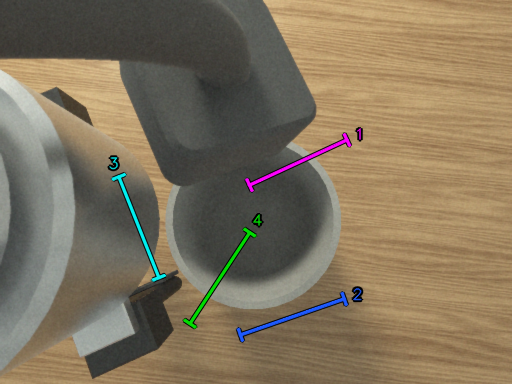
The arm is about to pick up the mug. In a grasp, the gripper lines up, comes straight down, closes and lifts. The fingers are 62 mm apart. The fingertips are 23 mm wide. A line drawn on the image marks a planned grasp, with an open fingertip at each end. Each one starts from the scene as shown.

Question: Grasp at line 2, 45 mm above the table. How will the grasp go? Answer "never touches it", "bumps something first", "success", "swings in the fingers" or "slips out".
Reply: never touches it

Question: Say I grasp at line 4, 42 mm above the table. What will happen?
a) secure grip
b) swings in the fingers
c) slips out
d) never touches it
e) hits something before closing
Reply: a

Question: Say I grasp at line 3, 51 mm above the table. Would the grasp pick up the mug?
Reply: No.
